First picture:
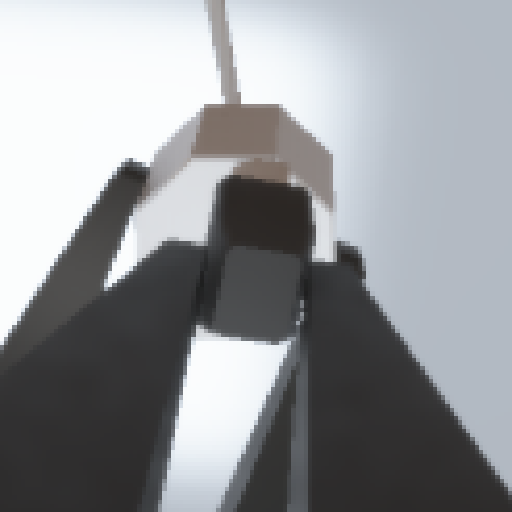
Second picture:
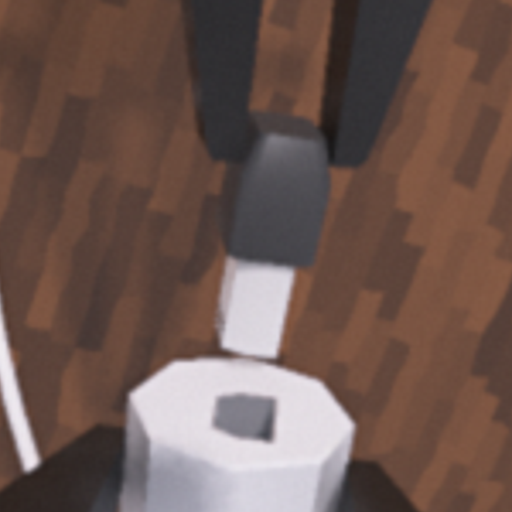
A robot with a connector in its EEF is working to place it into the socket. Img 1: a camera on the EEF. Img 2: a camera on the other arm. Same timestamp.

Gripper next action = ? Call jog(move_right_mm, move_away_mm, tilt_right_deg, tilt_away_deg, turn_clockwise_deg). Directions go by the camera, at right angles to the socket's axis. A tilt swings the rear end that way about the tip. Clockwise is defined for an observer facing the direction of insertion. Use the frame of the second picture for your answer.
jog(1.8, -14.8, -3, 0, 11)
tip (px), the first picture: [253, 197]
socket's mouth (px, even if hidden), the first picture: [231, 268]
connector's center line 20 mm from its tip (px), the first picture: [255, 248]
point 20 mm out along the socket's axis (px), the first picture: [224, 320]
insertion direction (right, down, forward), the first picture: [-0.05, -0.32, 0.95]
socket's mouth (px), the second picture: [245, 415]
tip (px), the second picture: [244, 337]
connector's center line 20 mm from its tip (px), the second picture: [267, 222]
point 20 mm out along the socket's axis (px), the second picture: [261, 296]
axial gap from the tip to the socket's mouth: 6.1 mm
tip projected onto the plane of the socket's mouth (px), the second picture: [239, 370]
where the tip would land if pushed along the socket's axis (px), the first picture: [255, 184]
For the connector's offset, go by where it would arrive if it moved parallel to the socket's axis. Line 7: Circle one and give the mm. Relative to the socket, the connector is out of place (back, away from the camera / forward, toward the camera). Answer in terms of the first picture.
Forward, toward the camera, 14.7 mm
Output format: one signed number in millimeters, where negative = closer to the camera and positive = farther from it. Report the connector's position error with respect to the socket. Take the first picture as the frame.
-14.7
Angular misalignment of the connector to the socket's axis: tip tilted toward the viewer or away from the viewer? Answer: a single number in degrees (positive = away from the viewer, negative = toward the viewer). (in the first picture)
-1
